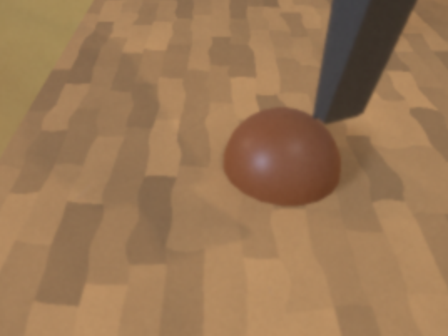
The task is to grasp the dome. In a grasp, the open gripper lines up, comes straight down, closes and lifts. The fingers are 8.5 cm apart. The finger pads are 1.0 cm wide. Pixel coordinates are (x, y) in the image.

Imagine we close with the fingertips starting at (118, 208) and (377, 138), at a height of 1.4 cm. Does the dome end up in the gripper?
No.
